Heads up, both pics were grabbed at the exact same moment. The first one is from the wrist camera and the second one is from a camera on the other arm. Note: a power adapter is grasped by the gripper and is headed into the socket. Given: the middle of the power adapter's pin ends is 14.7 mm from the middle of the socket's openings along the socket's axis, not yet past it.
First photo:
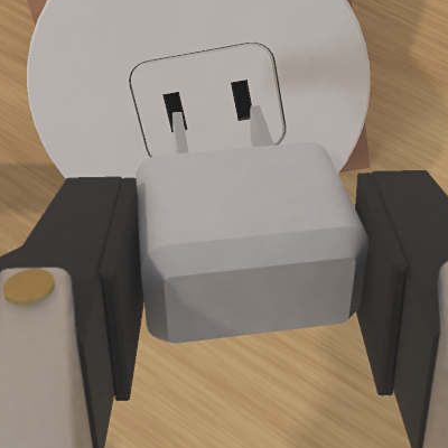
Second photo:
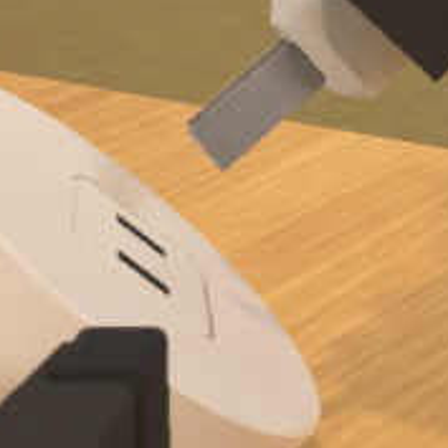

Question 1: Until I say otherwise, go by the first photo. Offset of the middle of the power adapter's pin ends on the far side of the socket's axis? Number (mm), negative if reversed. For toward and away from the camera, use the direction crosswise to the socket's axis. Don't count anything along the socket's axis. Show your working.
The first photo: leading end at (216, 124), socket at (208, 106)
The second photo: leading end at (203, 147), socket at (142, 254)
Let g be the gap along the axis, d the offset away from the first photo's camera, and s the offset to the right in the first photo
s ≈ 1.4 mm
In the first photo it looks 2.8 mm out along the axis: 0.39 g + 0.92 d - 0.01 s = 2.8
In the second photo it looks 14.5 mm out along the axis: 0.97 g + 0.01 d + 0.26 s = 14.5
Solving: g = 14.6 mm, d = -3.1 mm
Answer: -3.1
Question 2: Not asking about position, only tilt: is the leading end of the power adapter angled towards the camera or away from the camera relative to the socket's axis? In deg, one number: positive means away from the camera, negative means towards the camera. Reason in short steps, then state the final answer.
Leading end at (216, 124)
30 mm back along its center line: (247, 248)
If it were straight, that would be at (214, 224)
The difference has a component of 25.1 px away from the camera
At about 6.73 px/mm, that's 25.1 / 6.73 = 3.7 mm
Its rear end leans asin(3.7 / 30) = 7° that way, so its leading end points towards the camera
Answer: -7
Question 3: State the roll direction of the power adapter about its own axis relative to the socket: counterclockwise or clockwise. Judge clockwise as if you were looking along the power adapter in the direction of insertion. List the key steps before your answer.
Across its leading end, its midline runs from (173, 127) to (259, 120)
Matched to the socket, that would run from (174, 133) to (258, 114)
So it's rolled about 9° clockwise
Answer: clockwise
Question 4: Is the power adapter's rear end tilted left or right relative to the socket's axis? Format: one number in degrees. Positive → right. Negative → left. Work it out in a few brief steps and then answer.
Leading end at (216, 124)
30 mm back along its center line: (247, 248)
If it were straight, that would be at (214, 224)
The difference has a component of 34.3 px right
At about 7.98 px/mm, that's 34.3 / 7.98 = 4.3 mm
Its rear end leans asin(4.3 / 30) = 8° that way, so its leading end points left
Answer: 8
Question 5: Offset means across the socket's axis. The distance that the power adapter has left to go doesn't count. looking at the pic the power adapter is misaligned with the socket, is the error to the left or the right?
to the right
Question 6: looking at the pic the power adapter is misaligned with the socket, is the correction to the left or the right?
to the left
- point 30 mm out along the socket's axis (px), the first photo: (205, 187)
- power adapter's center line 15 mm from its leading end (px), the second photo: (295, 66)
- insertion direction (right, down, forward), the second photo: [-0.67, 0.73, 0.15]
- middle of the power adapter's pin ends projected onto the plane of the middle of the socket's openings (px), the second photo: (125, 235)
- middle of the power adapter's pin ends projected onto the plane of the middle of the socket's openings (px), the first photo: (216, 91)
